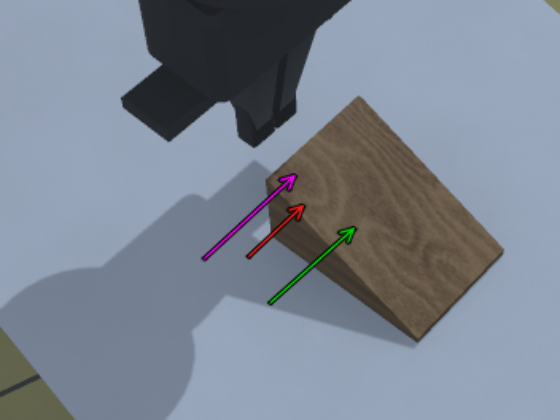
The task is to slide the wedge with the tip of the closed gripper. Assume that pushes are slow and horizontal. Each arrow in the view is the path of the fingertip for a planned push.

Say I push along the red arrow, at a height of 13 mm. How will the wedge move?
It slides, and turns clockwise by about 20° (seen from above).
